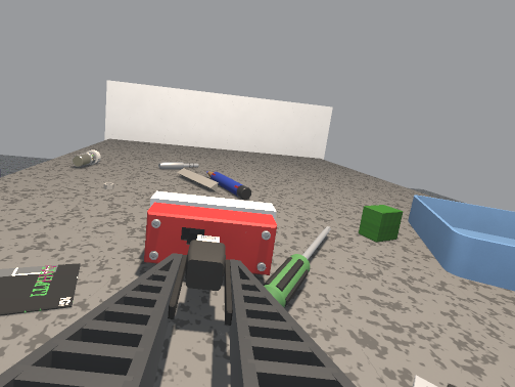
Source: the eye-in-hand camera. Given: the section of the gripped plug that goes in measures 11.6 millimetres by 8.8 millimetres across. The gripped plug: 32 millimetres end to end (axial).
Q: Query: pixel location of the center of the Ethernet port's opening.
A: (192, 234)
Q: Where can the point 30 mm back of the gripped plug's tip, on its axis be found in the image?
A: (204, 272)
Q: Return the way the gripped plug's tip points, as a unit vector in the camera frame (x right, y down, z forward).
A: [0.02, -0.17, 0.98]
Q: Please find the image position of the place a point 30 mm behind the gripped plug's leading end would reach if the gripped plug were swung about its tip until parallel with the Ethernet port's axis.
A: (204, 272)
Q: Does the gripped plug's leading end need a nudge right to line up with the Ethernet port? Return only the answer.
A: no
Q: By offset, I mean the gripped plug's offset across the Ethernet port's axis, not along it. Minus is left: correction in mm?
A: -8.6 mm
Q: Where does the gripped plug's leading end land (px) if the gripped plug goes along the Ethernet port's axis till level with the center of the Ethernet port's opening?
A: (208, 240)
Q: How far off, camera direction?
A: 1.5 mm too far from the camera.
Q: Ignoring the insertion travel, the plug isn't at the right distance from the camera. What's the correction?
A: Bring it closer to the camera.
